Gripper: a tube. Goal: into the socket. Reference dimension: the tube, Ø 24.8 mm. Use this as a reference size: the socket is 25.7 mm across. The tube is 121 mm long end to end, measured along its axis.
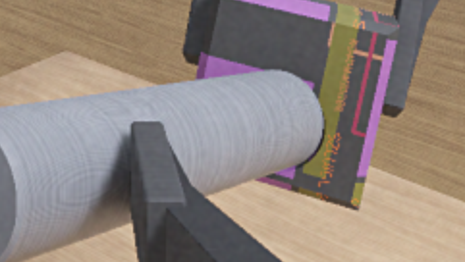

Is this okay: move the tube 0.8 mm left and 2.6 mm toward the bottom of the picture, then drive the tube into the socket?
Not yet. Swing the tube's rear end 20° right and 5° toward the bottom of the picture, pivoting on its tip. Then make that move, and guide it straight in.
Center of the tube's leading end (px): (276, 118)
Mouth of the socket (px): (274, 123)
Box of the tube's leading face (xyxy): [233, 70, 322, 167]
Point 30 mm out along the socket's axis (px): (265, 153)
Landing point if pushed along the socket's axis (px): (277, 114)
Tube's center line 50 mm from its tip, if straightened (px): (260, 173)
